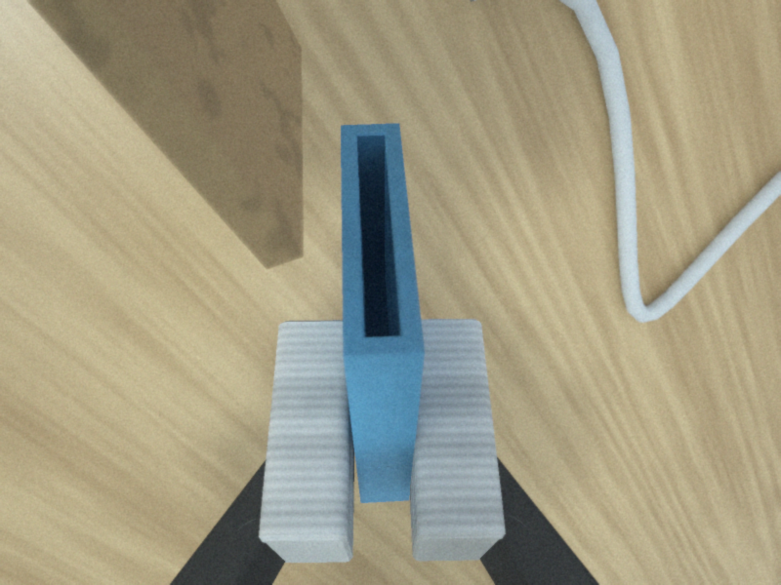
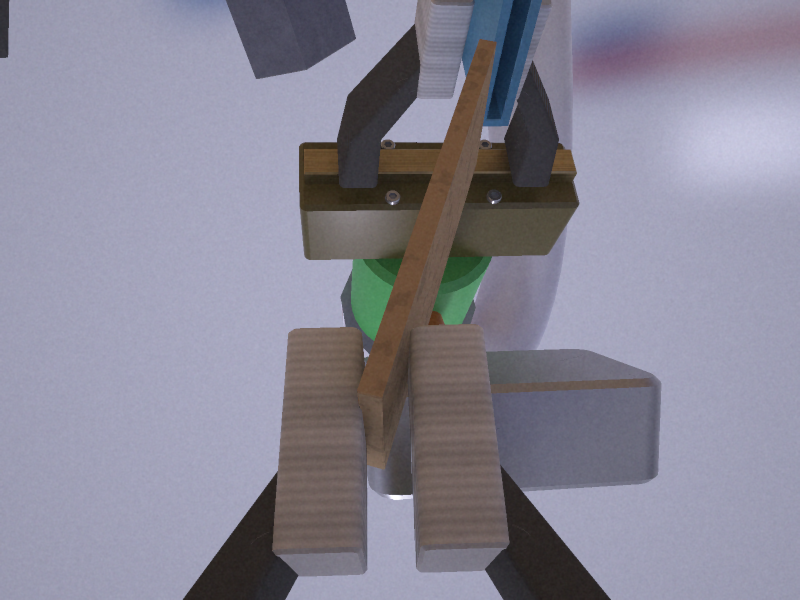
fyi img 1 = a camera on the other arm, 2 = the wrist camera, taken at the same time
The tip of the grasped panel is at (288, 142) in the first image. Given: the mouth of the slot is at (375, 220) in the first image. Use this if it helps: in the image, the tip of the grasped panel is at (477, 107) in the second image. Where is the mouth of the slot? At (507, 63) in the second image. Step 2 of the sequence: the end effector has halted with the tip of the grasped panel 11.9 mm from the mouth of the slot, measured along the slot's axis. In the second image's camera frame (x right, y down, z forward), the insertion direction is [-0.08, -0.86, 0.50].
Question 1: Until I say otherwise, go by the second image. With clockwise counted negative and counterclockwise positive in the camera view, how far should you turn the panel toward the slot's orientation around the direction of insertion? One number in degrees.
-2°

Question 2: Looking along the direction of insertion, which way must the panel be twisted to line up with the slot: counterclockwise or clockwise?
clockwise

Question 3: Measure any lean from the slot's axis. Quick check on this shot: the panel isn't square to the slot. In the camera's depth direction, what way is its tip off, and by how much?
Away from the camera, 8°

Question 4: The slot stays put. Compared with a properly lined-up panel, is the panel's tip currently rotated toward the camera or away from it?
The tip is rotated 8° away from the camera.

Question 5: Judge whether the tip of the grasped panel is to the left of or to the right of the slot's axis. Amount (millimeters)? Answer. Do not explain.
Left, 8 mm

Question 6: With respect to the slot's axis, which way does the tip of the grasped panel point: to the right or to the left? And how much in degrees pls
Right, 19 degrees

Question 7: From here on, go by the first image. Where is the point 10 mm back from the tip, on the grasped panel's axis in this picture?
(225, 46)

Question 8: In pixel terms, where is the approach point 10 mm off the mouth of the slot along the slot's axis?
(374, 147)

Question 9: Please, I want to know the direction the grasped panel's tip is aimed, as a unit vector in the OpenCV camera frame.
[0.36, 0.54, 0.76]

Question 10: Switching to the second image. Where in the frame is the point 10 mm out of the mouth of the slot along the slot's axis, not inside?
(516, 95)

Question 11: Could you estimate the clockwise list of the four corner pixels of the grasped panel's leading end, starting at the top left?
(479, 38), (497, 41), (476, 163), (462, 160)

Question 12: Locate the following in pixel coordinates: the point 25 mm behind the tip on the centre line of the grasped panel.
(448, 198)

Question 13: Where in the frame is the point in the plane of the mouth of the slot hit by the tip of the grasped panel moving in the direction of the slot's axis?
(469, 68)

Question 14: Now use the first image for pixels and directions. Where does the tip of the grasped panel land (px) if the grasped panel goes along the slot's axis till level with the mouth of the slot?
(303, 231)

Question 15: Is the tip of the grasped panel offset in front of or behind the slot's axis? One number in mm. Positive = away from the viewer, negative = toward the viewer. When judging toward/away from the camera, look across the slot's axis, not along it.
-1
